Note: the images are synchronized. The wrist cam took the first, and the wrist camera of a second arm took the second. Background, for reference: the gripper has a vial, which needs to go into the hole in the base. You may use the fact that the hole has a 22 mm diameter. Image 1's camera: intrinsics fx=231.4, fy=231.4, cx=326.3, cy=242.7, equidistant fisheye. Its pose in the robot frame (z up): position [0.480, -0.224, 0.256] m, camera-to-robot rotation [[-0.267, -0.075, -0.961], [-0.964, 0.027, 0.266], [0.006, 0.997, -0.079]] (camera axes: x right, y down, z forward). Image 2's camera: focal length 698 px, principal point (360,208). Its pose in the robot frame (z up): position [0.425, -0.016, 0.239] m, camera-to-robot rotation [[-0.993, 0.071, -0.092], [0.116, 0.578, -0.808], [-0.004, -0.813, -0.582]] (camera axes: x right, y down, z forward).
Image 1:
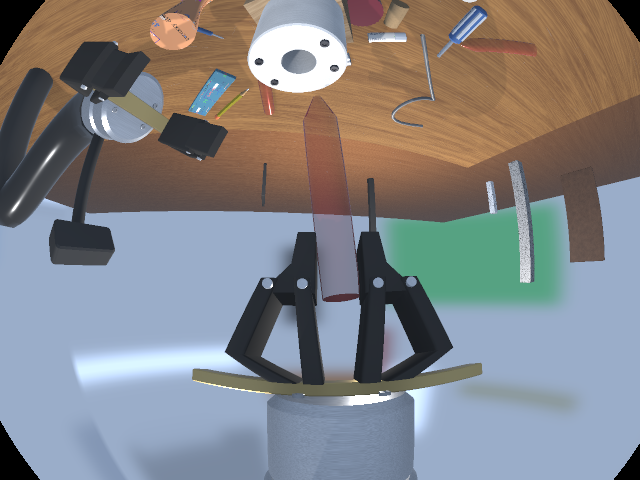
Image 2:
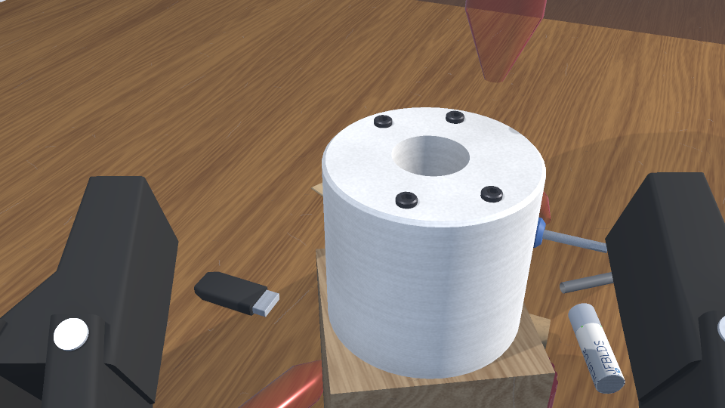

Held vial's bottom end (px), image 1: (317,97)
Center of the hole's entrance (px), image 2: (430,155)
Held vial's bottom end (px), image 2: (493,79)
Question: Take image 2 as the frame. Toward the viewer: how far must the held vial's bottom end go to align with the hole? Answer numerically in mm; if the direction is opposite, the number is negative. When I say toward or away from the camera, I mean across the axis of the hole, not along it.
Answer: 11
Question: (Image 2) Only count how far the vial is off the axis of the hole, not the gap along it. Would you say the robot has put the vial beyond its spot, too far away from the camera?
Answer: Yes
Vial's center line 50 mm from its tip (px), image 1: (326,168)
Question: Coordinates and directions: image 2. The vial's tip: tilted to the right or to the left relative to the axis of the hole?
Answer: Left
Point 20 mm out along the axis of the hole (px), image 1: (296,83)
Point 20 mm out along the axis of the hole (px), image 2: (434,90)
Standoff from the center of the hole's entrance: 19 mm
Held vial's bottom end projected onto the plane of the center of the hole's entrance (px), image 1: (317,77)
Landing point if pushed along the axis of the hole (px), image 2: (486,139)
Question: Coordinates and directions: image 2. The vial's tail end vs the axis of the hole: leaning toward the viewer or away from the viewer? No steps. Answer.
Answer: Away
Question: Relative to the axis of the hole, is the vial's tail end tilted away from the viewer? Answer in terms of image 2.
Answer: Yes
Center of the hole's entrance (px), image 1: (298,62)
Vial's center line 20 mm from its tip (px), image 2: (504,5)
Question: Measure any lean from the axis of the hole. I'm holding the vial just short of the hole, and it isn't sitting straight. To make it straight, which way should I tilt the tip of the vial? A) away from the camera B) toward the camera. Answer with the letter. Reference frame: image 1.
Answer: A
